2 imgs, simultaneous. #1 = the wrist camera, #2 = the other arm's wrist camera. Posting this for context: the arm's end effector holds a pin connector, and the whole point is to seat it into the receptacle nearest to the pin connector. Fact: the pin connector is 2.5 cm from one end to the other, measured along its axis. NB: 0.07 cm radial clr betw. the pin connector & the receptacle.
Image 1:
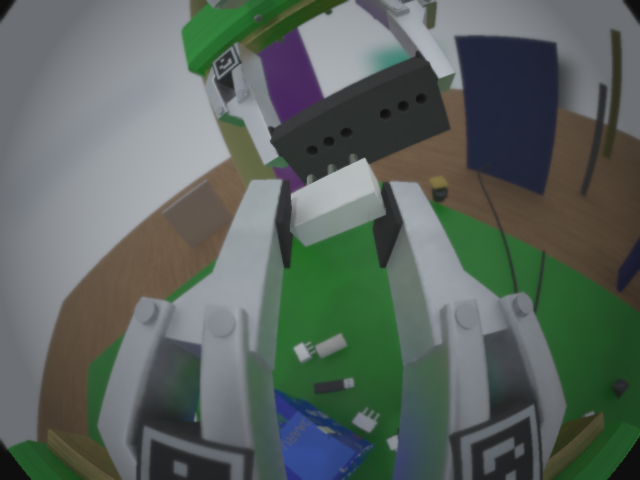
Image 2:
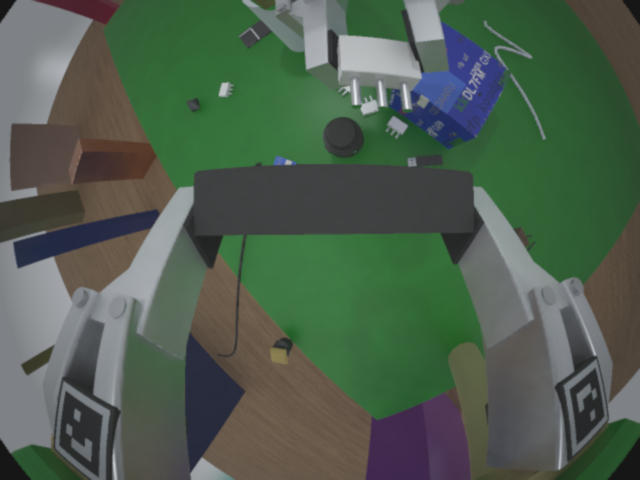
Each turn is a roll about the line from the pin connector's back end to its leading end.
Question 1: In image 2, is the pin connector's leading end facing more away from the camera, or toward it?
toward
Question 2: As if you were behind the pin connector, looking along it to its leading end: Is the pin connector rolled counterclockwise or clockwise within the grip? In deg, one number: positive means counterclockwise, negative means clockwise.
32
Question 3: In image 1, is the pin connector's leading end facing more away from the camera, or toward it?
away
